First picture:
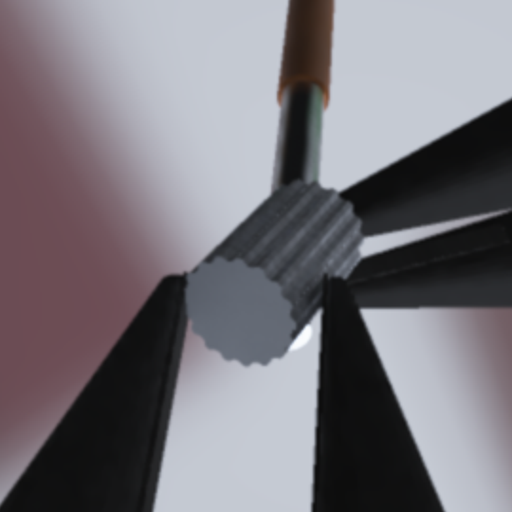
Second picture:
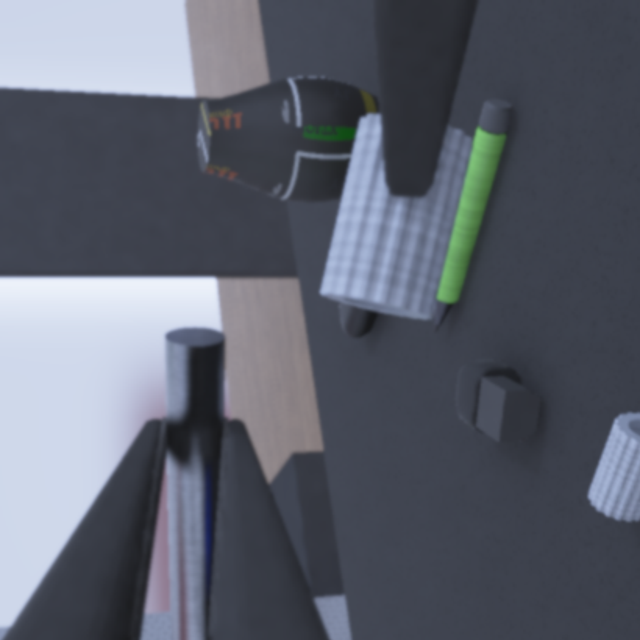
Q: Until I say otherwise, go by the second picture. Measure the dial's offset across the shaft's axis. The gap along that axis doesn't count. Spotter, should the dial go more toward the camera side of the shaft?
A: No
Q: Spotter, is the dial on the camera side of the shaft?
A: Yes
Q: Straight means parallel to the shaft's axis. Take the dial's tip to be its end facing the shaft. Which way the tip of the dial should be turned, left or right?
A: It should be turned to the right.
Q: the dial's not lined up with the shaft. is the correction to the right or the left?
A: to the left
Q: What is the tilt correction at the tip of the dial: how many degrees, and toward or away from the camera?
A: 20° away from the camera
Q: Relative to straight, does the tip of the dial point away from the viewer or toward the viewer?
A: toward
